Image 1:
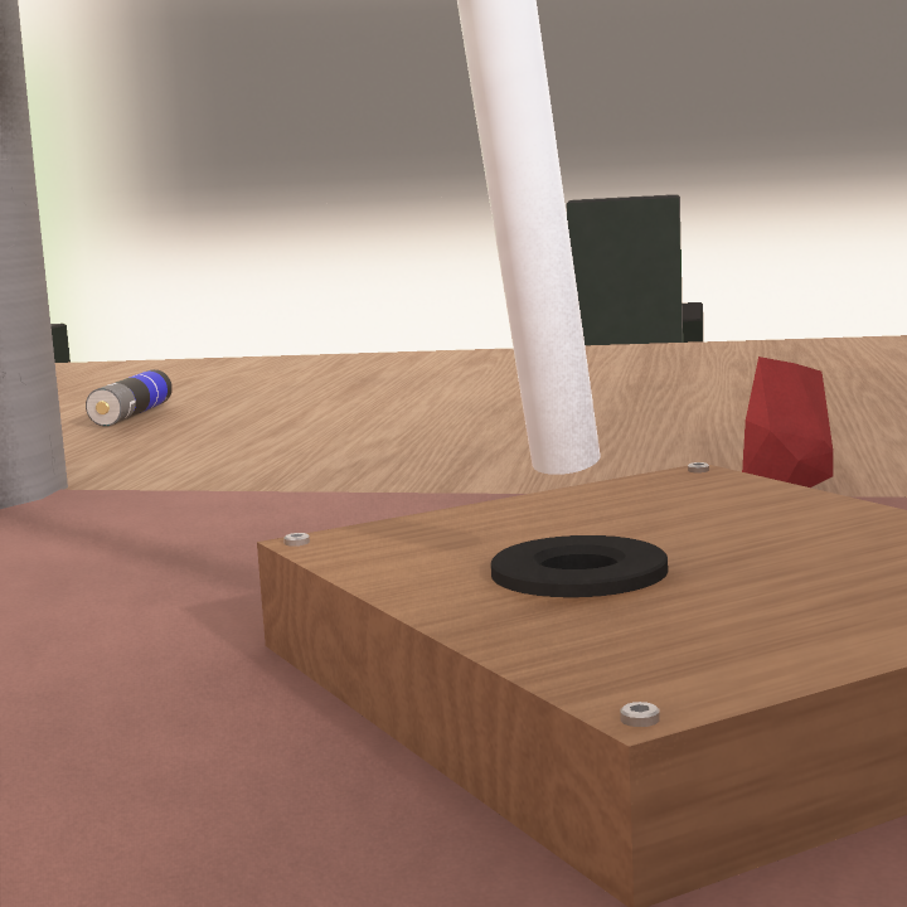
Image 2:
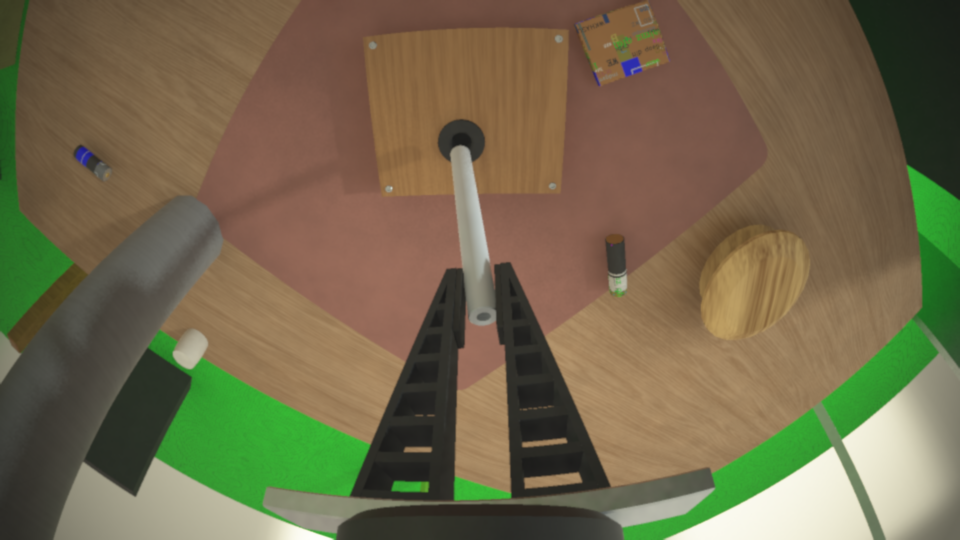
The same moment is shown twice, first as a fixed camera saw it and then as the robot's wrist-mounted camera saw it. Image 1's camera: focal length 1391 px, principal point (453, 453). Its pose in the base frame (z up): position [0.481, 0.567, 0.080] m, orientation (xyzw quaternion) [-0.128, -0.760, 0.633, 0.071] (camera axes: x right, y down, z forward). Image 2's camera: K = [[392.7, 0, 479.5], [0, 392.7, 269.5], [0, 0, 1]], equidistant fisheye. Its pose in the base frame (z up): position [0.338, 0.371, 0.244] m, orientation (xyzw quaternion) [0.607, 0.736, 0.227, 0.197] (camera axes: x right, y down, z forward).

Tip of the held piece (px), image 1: (566, 459)
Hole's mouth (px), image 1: (578, 556)
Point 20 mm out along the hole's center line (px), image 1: (573, 431)
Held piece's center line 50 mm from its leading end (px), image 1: (517, 135)
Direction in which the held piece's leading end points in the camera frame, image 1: [0.17, 0.91, 0.38]
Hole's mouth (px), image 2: (461, 142)
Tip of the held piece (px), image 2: (460, 154)
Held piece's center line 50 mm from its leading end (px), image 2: (468, 208)
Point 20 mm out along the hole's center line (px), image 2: (459, 153)
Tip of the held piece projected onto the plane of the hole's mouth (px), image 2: (461, 145)
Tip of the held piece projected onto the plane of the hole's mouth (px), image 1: (570, 559)
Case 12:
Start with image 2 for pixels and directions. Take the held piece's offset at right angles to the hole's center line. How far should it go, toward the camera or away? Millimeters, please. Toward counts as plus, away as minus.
+1.7 mm
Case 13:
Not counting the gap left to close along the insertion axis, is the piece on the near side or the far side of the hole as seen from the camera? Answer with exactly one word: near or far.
far
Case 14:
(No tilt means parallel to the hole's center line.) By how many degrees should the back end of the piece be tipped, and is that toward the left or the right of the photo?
9°, toward the left.
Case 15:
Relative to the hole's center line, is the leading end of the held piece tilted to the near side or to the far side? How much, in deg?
Near side, 10°
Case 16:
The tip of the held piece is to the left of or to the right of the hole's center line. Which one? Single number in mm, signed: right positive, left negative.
0.7
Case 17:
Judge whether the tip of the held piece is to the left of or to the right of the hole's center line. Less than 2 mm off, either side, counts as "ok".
ok
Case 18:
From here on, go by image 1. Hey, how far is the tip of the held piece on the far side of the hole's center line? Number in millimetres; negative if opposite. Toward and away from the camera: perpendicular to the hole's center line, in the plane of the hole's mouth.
-1.2
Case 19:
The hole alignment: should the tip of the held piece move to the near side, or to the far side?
Far side
